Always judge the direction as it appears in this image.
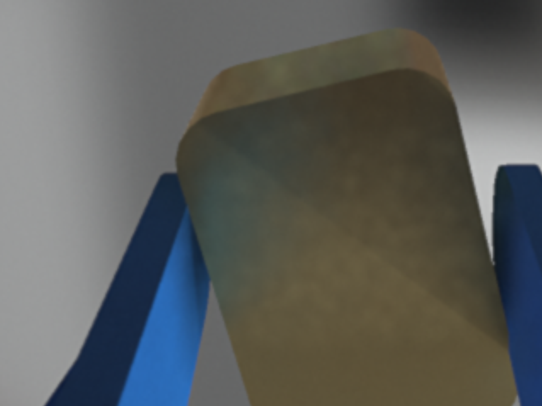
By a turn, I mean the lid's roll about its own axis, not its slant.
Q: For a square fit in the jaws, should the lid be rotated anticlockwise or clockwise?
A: clockwise

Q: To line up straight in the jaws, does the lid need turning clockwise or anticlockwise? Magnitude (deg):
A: clockwise, 13 degrees
